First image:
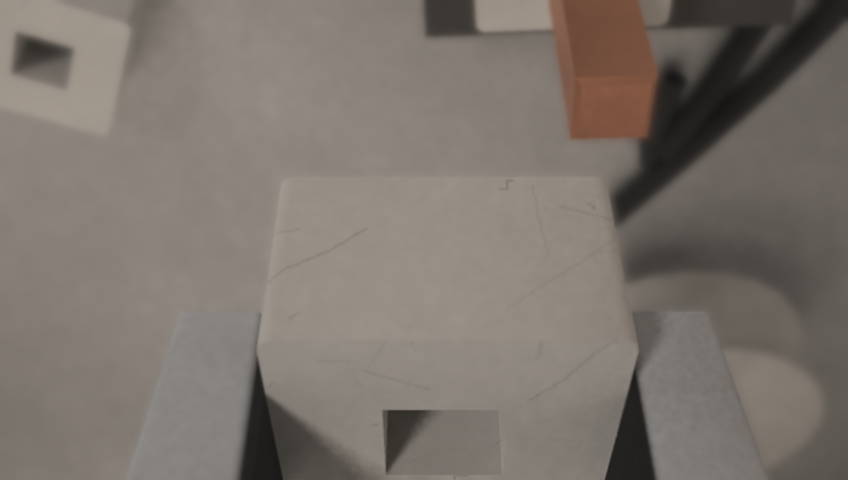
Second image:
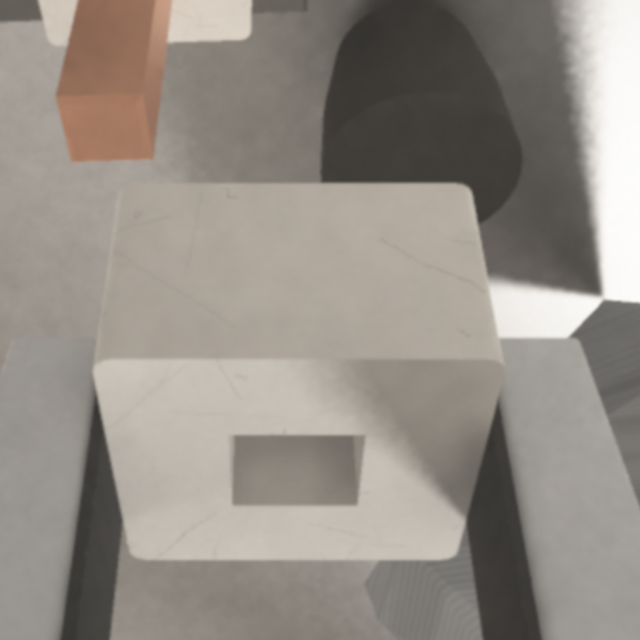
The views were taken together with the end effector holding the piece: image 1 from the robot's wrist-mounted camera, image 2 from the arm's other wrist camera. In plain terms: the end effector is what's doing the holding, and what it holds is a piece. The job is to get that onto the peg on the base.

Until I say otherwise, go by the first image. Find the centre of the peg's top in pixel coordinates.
[613, 112]
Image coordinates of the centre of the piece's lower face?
[442, 281]
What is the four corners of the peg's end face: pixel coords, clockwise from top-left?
[581, 86], [652, 84], [643, 137], [576, 139]
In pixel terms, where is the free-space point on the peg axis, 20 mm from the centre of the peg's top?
[645, 263]
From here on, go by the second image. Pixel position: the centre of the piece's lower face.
[292, 298]
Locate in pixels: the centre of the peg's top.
[105, 133]
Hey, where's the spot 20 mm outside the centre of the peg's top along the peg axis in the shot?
[77, 294]
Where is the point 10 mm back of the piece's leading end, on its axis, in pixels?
[294, 403]
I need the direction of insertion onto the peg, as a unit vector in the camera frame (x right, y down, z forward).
[0.00, -0.73, 0.69]
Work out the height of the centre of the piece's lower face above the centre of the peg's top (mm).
21.2 mm
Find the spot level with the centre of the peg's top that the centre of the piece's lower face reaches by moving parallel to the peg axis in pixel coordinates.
[289, 125]
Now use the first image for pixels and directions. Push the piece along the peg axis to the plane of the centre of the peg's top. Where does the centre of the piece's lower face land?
[439, 119]
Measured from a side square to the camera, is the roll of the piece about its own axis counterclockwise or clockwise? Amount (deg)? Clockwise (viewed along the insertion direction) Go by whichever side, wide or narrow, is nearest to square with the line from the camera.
Clockwise, 1 degree
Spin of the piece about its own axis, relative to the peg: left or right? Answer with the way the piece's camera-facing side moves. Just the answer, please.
Right
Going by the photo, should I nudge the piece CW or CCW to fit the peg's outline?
Nudge it 2° CCW.
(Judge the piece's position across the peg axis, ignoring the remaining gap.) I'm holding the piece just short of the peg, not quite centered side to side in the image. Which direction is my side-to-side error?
Leftward.
